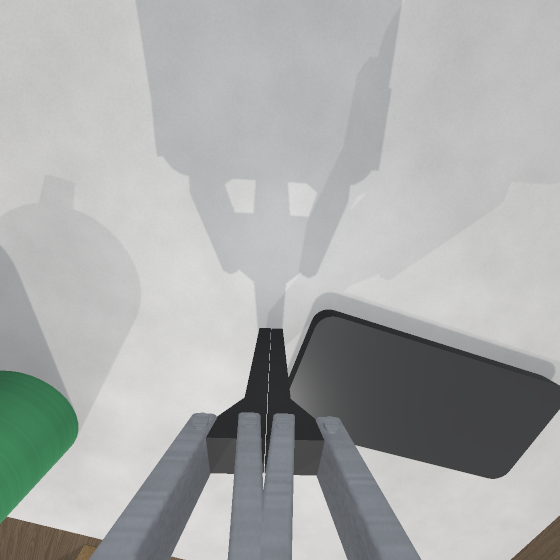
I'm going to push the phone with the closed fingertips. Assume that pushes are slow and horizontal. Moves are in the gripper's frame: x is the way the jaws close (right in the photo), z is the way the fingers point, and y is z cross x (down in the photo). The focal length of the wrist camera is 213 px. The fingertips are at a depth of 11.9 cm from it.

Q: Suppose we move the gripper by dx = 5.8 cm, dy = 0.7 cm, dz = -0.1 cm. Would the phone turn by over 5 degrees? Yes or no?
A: Yes
